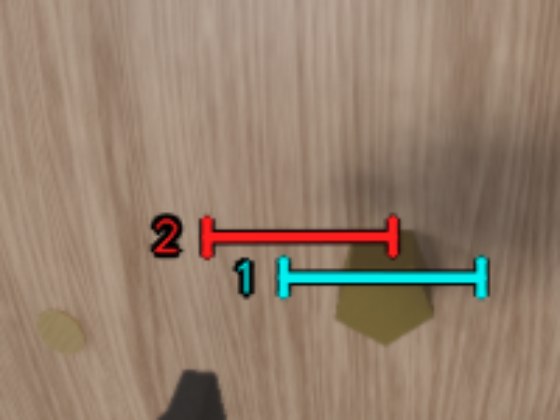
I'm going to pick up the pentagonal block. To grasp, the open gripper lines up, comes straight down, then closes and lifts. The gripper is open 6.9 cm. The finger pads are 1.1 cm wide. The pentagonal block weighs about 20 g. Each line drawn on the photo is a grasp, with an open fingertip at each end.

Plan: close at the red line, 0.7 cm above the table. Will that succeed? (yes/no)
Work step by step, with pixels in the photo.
Open fingertips: (207, 237) and (392, 236)
Way in: a finger hits the pentagonal block at (394, 280).
Answer: no
